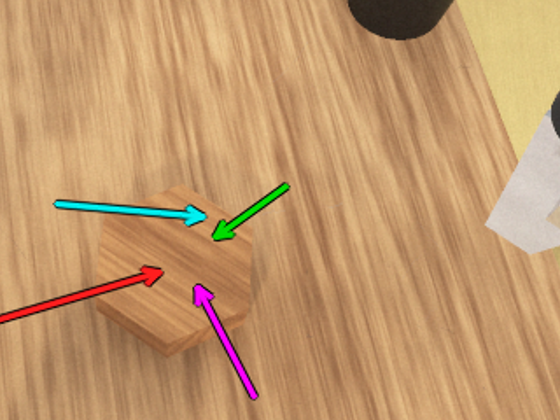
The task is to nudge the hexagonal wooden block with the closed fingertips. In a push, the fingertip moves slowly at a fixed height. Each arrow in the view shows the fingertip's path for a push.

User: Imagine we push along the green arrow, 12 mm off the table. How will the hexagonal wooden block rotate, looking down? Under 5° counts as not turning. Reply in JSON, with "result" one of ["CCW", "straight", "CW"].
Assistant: {"result": "straight"}
